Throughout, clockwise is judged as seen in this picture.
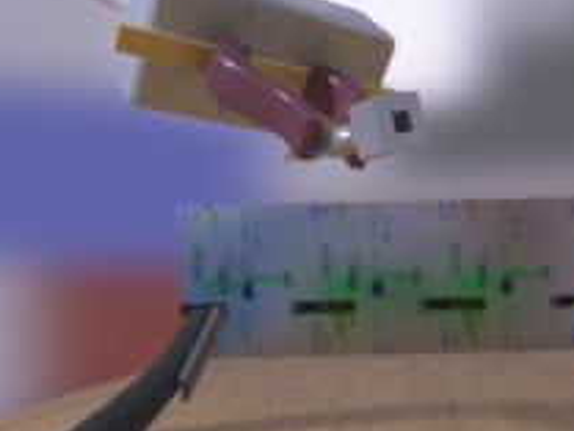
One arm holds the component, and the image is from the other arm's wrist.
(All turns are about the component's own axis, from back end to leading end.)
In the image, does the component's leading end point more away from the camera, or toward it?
toward

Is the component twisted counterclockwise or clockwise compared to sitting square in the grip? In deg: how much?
19° counterclockwise
